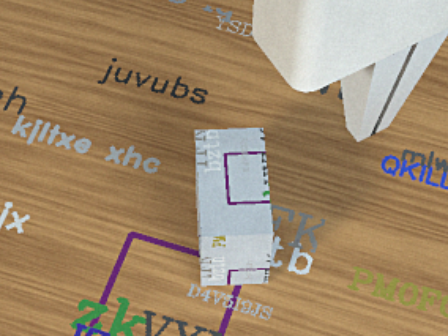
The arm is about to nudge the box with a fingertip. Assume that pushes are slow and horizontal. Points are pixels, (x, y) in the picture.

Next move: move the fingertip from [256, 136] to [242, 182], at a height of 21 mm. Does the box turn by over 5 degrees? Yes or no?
No
